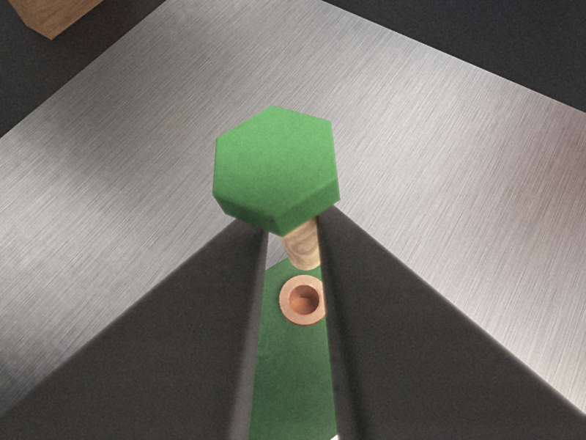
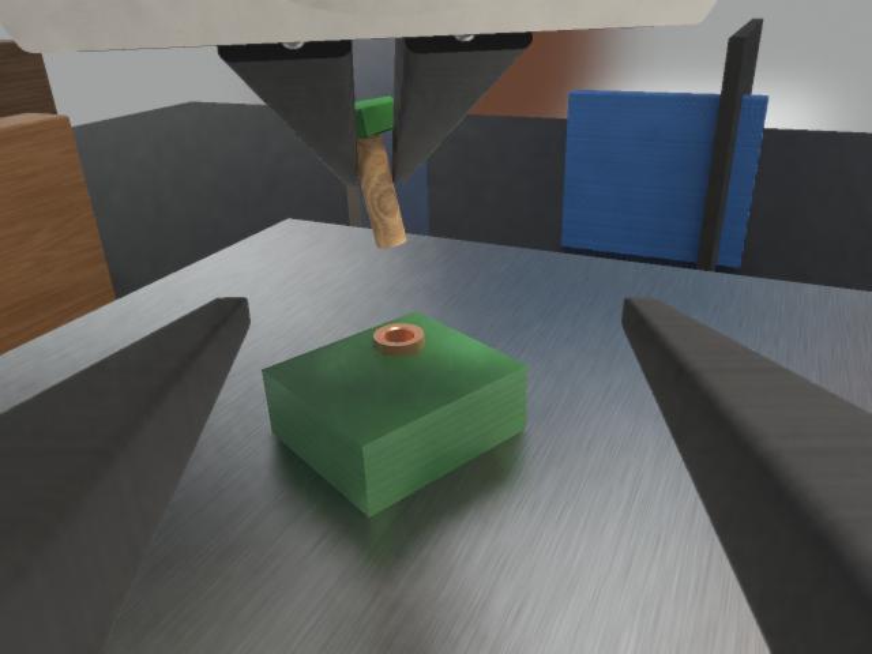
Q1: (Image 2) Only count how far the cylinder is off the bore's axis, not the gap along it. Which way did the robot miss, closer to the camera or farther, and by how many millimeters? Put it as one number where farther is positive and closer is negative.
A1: +5.3 mm

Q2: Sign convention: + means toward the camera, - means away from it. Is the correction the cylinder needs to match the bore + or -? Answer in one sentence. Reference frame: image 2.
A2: The correction is +.

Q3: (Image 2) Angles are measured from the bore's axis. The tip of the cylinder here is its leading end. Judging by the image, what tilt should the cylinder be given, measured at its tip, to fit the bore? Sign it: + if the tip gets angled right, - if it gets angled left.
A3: -10°

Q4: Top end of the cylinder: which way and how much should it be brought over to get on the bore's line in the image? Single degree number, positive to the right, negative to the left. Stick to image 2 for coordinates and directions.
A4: 10°

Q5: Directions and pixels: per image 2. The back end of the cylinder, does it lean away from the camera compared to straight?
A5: Yes
